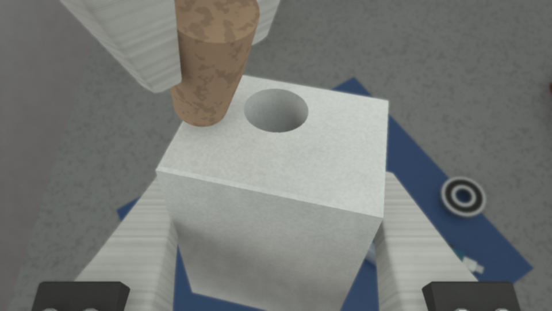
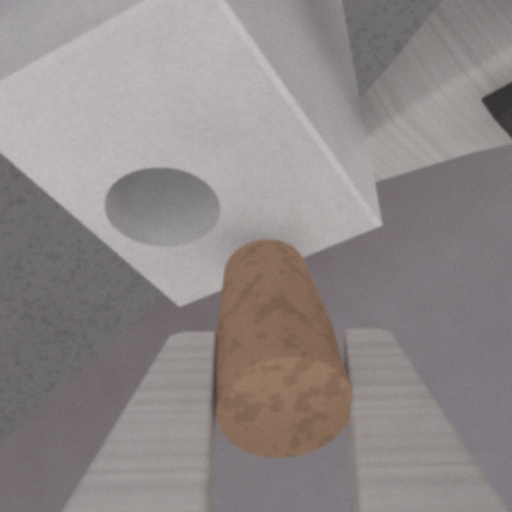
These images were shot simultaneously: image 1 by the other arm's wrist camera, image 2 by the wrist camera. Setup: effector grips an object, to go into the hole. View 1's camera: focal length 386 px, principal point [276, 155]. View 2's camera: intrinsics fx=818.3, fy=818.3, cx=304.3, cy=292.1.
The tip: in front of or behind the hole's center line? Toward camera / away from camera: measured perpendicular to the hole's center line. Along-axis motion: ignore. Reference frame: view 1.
in front
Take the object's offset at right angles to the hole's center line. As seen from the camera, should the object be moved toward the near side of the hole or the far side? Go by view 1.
far
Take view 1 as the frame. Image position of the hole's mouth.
[276, 109]
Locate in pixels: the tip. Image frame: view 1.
[201, 104]
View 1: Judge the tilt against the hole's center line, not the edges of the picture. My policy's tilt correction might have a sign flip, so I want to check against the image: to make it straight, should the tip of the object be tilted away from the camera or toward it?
The tip should be tilted toward the camera.
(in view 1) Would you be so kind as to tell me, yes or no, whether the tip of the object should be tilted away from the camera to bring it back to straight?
No
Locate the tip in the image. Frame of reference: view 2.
[265, 274]
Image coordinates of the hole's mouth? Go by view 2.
[162, 209]
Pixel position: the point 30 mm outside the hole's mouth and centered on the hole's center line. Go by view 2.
[155, 388]
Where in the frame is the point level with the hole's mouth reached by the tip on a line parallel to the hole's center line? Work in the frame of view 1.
[202, 115]
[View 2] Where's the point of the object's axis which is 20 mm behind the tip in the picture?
[278, 358]
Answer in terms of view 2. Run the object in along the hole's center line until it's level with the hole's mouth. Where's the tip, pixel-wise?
[264, 256]
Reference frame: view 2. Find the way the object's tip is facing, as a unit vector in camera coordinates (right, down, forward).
[-0.12, -0.58, 0.81]
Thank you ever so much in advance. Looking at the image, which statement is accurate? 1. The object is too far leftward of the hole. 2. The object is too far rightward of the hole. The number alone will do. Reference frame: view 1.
1
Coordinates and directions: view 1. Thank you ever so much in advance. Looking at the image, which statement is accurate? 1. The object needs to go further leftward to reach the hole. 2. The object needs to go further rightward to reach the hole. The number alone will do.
2
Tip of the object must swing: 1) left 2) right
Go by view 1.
2
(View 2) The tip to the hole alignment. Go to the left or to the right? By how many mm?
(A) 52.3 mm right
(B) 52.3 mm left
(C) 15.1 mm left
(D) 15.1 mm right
C
